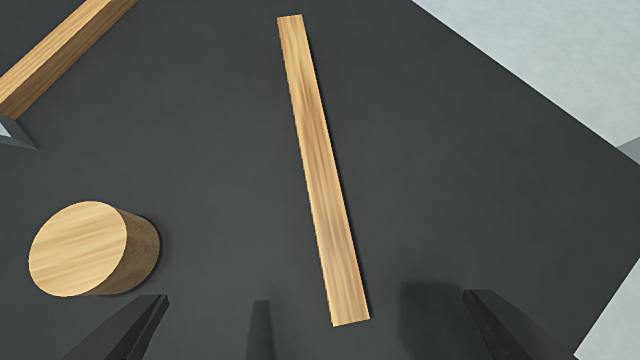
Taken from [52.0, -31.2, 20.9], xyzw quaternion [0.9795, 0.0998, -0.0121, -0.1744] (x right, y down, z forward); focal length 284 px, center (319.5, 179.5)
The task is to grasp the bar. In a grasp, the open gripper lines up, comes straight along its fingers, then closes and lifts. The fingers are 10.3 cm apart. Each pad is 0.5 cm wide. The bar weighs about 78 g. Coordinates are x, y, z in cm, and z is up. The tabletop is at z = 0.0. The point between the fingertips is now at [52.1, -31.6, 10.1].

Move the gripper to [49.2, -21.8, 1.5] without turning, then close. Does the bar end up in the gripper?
Yes

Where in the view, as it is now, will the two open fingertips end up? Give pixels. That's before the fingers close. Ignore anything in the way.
[236, 148] and [373, 147]

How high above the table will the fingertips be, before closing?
1.5 cm

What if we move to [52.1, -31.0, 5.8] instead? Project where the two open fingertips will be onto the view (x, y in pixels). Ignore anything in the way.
[215, 282] and [421, 279]

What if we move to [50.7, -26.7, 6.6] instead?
[211, 191] and [407, 189]

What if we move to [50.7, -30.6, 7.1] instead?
[180, 268] and [402, 264]

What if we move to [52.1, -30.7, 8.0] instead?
[200, 275] and [439, 271]
